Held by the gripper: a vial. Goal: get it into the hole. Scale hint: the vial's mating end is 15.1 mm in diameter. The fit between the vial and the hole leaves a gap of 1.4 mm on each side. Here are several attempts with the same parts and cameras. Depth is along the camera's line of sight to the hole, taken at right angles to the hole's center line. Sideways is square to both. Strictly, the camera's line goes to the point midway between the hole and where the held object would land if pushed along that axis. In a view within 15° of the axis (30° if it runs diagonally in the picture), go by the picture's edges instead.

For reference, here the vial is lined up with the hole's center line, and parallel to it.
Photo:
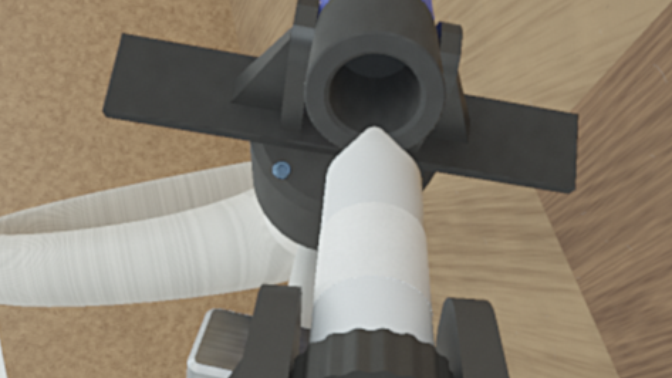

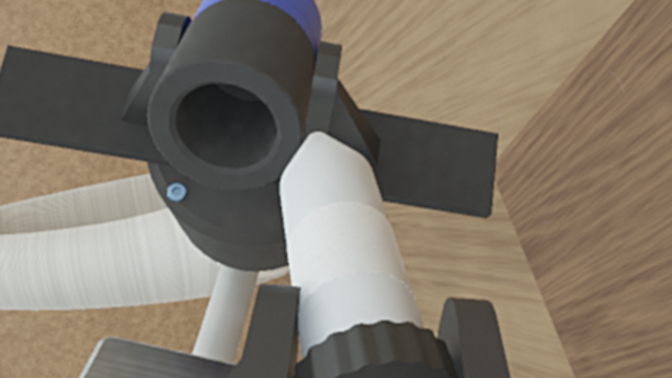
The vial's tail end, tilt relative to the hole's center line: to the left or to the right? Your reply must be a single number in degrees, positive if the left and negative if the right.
-11
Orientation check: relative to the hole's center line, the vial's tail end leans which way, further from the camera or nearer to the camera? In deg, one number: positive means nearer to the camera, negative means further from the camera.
5
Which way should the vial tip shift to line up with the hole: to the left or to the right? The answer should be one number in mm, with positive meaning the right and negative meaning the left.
-16.0
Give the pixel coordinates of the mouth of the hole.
[225, 130]
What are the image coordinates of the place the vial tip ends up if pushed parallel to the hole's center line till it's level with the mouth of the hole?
[317, 139]

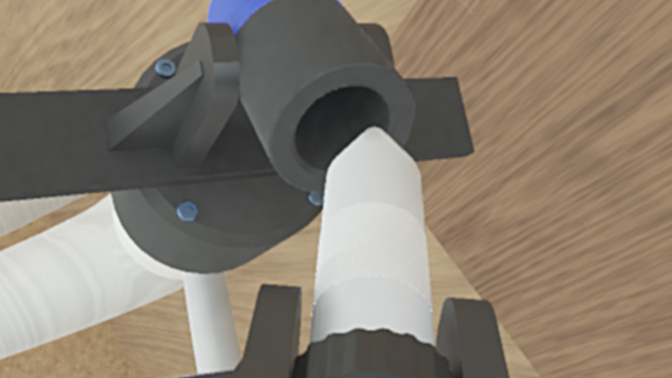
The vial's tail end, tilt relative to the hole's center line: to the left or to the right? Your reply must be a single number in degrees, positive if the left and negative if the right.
19
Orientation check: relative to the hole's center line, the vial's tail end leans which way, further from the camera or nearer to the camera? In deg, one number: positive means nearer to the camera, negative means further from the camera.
17
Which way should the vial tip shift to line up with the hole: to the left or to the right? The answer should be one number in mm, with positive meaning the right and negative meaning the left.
-3.9
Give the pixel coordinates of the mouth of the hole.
[345, 133]
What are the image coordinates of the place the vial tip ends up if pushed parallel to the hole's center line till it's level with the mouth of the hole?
[372, 133]

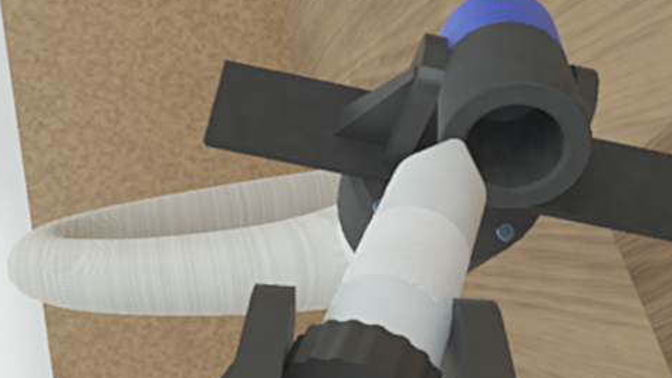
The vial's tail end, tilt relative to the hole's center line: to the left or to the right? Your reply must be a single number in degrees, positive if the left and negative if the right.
12
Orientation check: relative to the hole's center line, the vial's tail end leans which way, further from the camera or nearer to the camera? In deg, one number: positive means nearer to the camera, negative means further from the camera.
3
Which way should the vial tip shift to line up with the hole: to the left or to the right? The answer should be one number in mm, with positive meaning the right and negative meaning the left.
10.3
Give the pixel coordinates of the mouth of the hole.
[514, 150]
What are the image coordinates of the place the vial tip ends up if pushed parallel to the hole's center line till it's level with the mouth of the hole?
[454, 137]

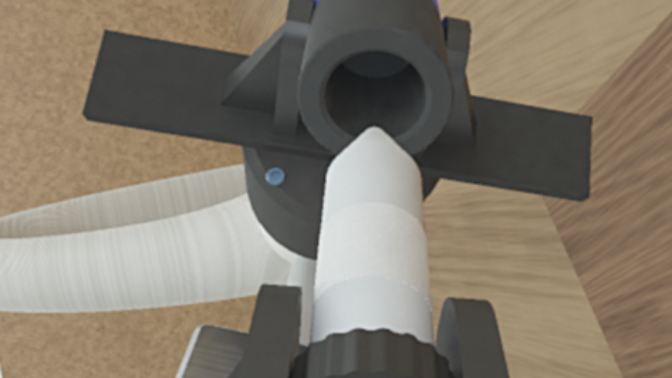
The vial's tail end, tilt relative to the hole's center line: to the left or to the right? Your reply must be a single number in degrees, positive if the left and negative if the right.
0
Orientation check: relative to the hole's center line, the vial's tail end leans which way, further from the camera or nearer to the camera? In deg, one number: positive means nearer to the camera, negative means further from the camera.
0
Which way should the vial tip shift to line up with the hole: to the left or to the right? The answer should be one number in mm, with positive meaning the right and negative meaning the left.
0.1
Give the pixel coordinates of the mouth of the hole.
[375, 100]
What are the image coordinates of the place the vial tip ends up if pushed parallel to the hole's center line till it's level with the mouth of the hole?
[374, 128]

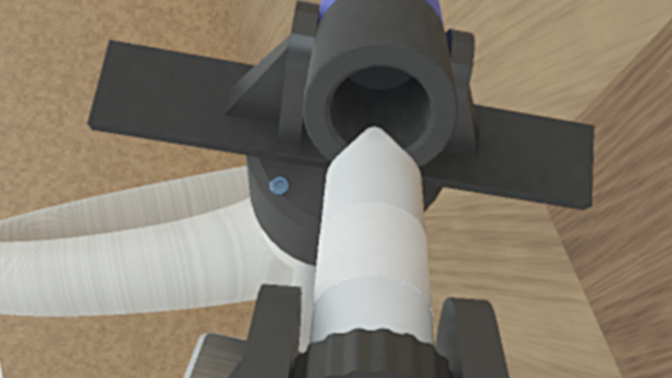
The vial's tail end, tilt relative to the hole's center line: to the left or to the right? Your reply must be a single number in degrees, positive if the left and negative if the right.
0
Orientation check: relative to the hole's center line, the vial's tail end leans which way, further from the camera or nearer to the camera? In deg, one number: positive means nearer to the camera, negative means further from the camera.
0
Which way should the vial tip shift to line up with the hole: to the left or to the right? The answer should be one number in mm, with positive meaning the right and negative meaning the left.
1.0
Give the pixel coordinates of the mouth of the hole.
[380, 114]
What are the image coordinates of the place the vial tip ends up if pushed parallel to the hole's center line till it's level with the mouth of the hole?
[374, 130]

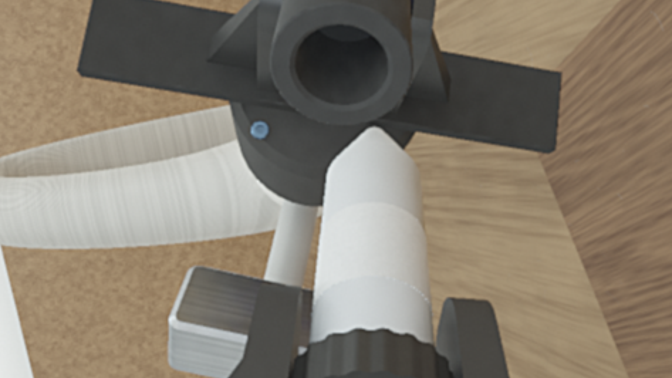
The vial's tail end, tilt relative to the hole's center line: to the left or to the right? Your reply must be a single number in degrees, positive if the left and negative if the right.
0
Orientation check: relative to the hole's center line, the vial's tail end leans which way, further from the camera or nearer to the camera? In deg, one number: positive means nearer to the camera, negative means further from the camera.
6
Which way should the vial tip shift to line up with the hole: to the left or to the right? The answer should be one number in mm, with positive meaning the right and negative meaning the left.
-6.8
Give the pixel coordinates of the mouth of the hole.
[341, 69]
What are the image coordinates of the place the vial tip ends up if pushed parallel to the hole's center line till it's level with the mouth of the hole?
[375, 86]
